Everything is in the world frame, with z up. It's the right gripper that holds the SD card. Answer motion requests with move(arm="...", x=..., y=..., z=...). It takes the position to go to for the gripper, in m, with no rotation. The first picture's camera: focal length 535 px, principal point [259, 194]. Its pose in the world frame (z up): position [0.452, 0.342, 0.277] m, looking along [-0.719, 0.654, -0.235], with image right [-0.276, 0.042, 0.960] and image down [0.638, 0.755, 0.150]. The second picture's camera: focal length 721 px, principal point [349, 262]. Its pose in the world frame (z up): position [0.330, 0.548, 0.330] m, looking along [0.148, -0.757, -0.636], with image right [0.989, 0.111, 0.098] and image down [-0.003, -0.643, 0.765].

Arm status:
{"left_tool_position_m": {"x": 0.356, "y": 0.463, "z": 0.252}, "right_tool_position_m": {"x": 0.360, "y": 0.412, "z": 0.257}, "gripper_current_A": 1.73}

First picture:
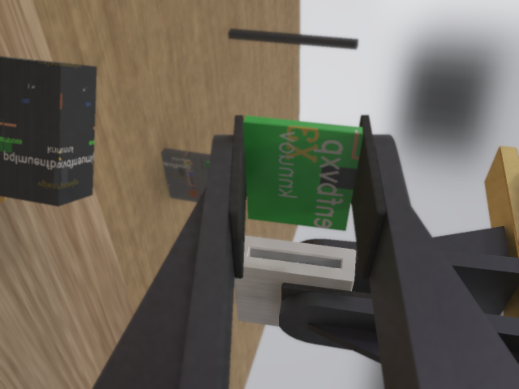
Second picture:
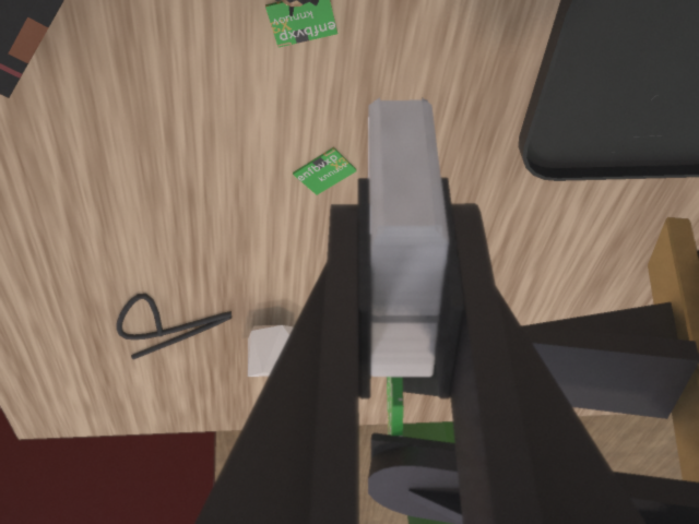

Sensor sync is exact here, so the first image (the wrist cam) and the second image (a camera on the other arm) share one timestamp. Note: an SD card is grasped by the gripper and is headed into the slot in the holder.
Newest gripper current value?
1.73 A
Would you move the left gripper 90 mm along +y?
move(arm="left", x=0.356, y=0.553, z=0.252)
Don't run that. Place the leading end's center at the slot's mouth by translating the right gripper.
move(arm="right", x=0.358, y=0.427, z=0.256)
